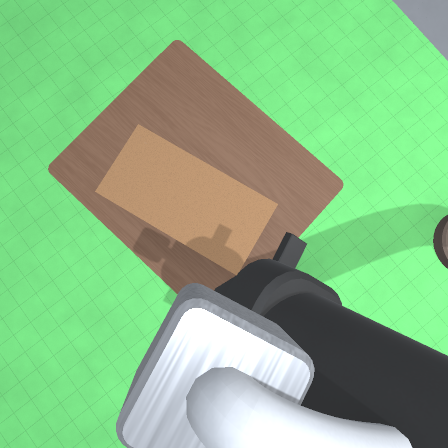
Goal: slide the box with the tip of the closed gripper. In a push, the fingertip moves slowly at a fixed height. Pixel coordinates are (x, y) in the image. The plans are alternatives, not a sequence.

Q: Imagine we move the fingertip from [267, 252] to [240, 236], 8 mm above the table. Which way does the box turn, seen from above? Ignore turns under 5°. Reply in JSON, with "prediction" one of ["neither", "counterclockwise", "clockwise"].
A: {"prediction": "neither"}

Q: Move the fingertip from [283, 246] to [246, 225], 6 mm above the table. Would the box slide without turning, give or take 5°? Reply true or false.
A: true
